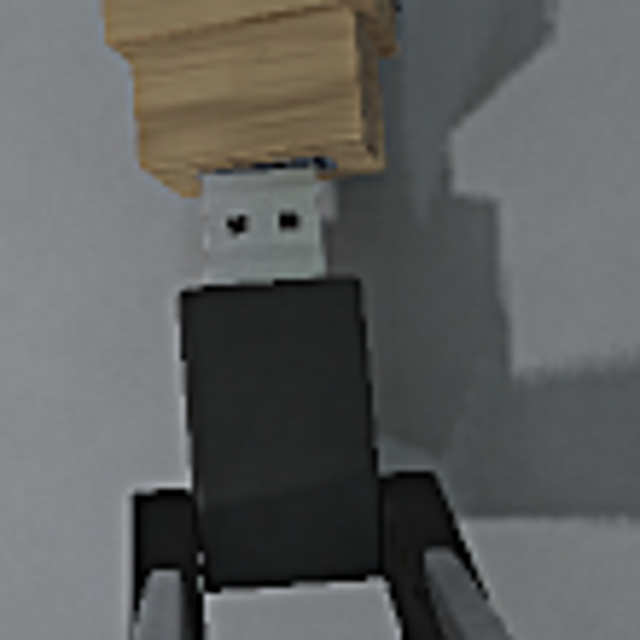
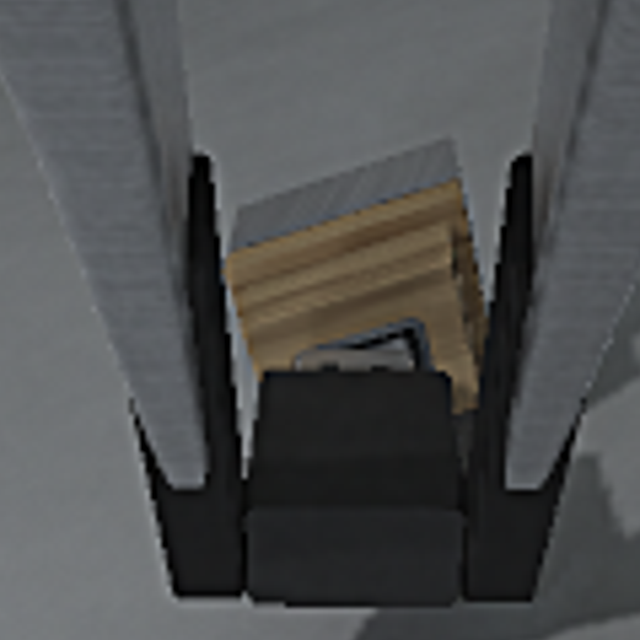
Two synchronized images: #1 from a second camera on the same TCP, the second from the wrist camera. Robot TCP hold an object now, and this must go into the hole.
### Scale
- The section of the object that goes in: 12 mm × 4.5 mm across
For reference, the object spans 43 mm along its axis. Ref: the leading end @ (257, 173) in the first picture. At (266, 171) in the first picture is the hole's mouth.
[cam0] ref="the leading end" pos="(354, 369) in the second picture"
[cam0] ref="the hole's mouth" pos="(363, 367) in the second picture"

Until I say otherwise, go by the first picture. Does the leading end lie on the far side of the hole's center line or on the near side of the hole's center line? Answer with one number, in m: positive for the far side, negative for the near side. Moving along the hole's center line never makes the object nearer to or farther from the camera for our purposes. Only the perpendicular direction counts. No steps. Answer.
0.0001
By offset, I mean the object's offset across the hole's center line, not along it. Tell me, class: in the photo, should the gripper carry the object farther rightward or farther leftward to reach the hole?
It should carry it farther rightward.
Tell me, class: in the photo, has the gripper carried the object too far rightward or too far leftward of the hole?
It has carried it too far leftward.
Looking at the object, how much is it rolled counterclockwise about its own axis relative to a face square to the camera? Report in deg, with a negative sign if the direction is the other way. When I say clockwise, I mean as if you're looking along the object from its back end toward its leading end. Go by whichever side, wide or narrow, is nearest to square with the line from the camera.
-4
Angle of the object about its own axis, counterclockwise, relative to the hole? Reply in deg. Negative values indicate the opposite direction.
-17
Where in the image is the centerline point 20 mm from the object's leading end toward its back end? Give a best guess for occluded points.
(273, 364)
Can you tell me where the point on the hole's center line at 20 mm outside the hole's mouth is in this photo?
(281, 362)
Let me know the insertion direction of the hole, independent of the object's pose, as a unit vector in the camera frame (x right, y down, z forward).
[-0.07, -1.00, 0.07]
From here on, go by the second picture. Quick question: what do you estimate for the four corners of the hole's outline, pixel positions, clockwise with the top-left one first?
(300, 360), (415, 325), (426, 374), (314, 407)
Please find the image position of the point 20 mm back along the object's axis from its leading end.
(354, 447)
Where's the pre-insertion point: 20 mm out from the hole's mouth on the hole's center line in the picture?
(362, 444)
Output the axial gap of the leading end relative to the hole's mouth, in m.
0.0002 m
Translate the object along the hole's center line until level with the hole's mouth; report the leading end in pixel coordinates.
(354, 369)
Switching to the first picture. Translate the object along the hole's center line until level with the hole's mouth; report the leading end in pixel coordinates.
(257, 172)
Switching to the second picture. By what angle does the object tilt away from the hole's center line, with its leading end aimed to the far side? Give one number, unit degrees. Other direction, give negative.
0
